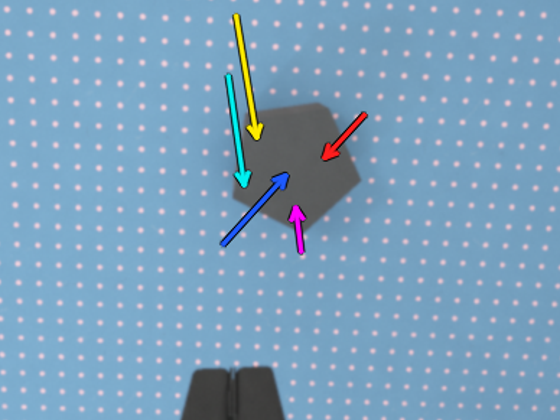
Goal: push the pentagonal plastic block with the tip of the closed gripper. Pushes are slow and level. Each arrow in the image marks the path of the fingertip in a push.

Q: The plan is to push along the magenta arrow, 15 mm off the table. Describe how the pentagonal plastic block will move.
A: It slides along with almost no turn.
